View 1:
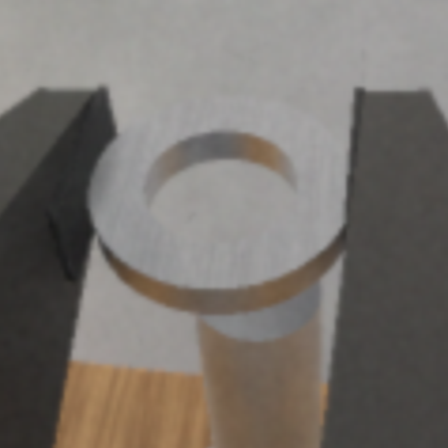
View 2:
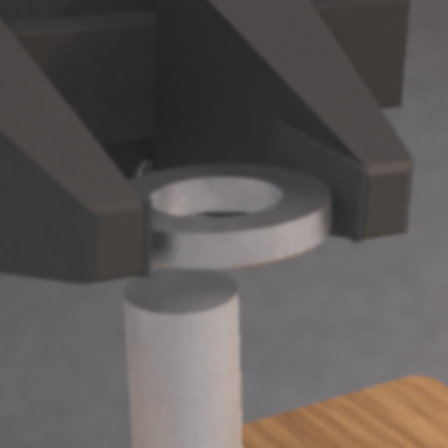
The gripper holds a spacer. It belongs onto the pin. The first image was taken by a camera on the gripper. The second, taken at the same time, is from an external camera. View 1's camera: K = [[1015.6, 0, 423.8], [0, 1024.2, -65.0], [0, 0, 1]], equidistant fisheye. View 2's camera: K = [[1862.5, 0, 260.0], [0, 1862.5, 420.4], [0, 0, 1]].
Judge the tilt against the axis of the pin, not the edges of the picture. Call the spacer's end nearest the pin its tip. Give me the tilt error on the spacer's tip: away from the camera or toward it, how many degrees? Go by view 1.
Away from the camera, 4°
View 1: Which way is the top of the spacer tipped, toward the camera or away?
toward
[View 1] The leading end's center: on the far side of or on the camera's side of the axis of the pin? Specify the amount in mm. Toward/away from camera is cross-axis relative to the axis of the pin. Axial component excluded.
far side, 3.8 mm
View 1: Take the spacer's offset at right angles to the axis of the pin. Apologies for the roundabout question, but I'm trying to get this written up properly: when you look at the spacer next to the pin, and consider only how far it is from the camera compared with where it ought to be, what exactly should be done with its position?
Move it closer to the camera
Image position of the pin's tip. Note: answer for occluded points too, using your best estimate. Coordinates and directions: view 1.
(257, 290)
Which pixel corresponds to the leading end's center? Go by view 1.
(224, 212)
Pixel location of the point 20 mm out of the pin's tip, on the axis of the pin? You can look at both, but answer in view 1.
(249, 144)
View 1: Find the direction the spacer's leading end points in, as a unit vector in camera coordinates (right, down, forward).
[-0.04, 0.85, 0.53]
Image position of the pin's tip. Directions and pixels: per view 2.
(180, 290)
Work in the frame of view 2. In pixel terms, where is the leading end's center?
(217, 231)
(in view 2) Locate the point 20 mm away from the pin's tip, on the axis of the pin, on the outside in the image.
(173, 130)
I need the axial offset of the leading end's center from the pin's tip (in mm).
7.9 mm
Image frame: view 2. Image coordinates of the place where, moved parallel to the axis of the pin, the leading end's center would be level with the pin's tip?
(219, 293)
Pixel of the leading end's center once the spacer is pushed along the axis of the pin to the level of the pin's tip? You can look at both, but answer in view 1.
(228, 265)
